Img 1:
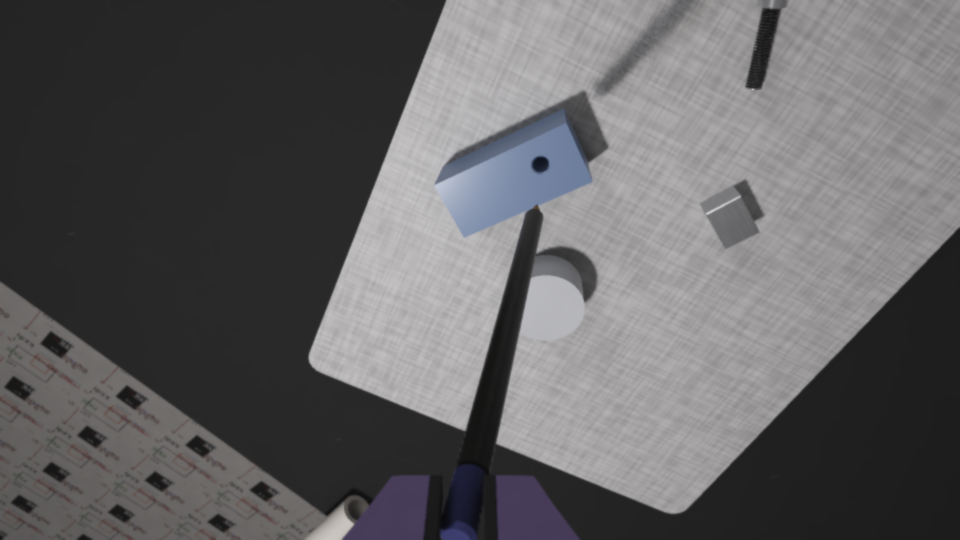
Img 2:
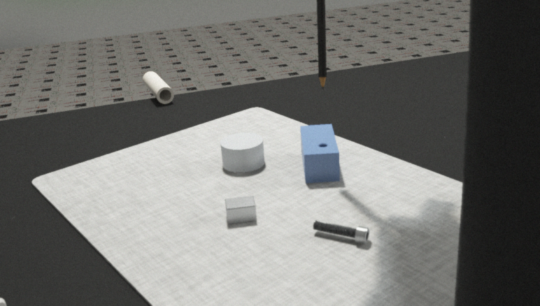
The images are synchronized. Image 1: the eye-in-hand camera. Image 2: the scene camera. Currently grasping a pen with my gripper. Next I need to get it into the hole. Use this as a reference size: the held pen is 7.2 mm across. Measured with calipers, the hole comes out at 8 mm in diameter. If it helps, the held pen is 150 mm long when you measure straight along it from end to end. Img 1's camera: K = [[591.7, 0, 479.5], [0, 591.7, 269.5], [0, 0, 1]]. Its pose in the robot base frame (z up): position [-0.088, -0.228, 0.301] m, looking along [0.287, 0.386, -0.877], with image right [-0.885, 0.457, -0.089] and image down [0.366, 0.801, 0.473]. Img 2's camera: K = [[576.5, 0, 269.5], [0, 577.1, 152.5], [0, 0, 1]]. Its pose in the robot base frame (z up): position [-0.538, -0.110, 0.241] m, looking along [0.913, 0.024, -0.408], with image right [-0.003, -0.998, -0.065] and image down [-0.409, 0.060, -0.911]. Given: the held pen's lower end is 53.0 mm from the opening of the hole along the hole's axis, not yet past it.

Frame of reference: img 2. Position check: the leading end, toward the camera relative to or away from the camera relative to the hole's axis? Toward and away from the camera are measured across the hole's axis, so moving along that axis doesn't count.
away
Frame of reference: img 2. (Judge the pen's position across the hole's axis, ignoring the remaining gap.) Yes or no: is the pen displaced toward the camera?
No
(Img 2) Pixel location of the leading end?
[322, 89]
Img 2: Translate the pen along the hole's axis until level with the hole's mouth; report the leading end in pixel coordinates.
[324, 144]
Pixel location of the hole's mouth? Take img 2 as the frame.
[322, 145]
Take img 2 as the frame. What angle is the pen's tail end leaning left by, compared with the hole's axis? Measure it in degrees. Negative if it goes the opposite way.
0
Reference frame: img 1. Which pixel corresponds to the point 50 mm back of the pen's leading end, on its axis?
[521, 267]
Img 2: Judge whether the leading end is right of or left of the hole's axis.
right
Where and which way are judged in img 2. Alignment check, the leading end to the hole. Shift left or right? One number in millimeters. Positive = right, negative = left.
-1.4
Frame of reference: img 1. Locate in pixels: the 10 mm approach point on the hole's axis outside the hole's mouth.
[540, 171]
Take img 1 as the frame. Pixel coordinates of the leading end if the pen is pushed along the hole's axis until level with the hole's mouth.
[537, 163]
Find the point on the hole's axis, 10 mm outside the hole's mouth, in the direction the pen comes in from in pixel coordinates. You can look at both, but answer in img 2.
[322, 135]
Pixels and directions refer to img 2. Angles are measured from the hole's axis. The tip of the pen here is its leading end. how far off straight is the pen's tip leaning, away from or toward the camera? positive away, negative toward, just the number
-6°
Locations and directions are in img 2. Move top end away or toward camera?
toward
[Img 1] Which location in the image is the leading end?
[537, 205]
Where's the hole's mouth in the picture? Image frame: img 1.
[540, 164]
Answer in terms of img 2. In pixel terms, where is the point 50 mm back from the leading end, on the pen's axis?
[321, 32]
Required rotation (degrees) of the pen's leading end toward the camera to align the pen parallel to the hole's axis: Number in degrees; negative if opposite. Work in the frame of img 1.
-2
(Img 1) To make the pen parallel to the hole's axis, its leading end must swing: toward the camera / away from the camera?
away
